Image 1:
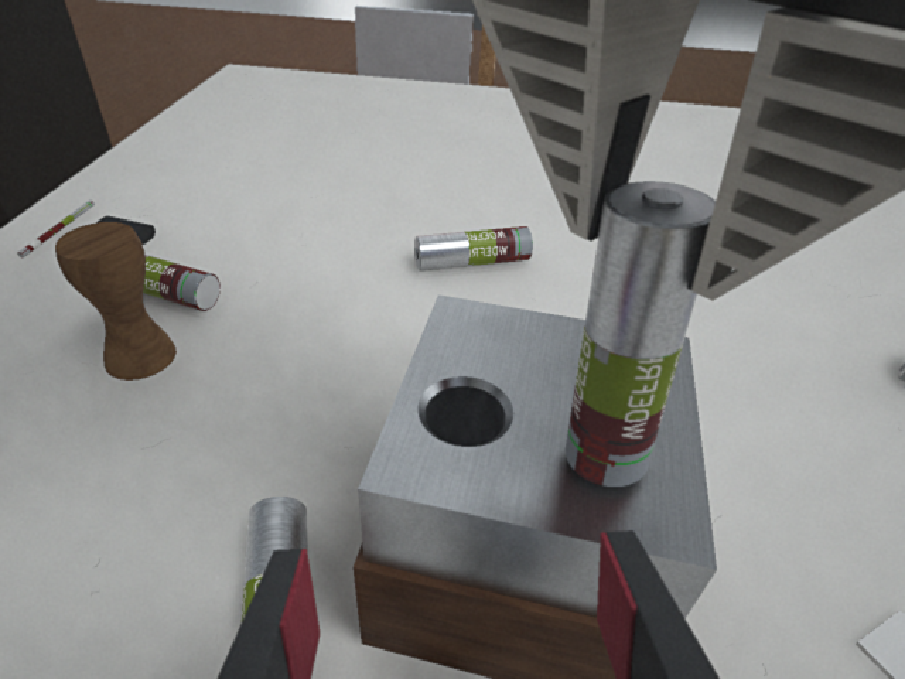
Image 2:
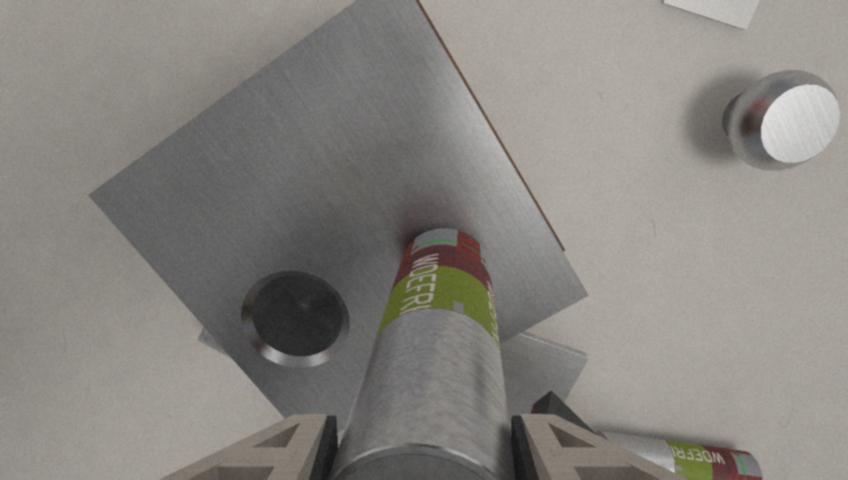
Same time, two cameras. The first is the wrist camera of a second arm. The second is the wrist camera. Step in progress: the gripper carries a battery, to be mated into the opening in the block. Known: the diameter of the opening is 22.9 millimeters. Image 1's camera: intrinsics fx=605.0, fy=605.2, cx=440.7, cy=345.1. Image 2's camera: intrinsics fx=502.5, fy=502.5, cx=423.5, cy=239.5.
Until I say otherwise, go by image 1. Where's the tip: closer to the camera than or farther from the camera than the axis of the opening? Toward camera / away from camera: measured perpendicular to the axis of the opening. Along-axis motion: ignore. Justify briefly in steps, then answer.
Image 1: tip at [606, 455], opening at [465, 409]
Image 2: tip at [445, 270], opening at [295, 320]
Let g be the gap along the axis, d the offset away from image 1's camera, and s the offset to the right in image 1
s ≈ 38.8 mm
In image 1 it looks -8.2 mm out along the axis: 0.69 g + 0.72 d - 0.12 s = -8.2
In image 2 it looks -24.7 mm out along the axis: 0.52 g - 0.44 d - 0.73 s = -24.7
Solving: g = 1.5 mm, d = -6.4 mm
So: closer
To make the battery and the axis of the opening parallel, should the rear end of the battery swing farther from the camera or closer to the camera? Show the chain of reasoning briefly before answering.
If it were straight, the battery would be seen about 42° from end-on
It's seen about 44° from end-on
Its rear end leans 44 - 42 = 2° farther from the camera, so its tip points closer to the camera
So: closer
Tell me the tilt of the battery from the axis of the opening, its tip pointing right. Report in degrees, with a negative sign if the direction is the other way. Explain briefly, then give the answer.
Tip at [606, 455]
50 mm back along its center line: [641, 291]
If it were straight, that would be at [658, 299]
The difference has a component of 16.9 px left
At about 5.04 px/mm, that's 16.9 / 5.04 = 3.4 mm
Its rear end leans asin(3.4 / 50) = 4° that way, so its tip points right
So: 4
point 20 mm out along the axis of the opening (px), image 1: [470, 356]
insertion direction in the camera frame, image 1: [-0.04, 0.76, 0.65]
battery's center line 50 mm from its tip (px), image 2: [431, 405]
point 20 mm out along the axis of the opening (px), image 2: [272, 366]
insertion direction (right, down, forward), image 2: [0.00, -0.32, 0.95]
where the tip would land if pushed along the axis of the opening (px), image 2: [444, 267]
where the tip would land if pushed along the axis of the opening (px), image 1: [604, 459]
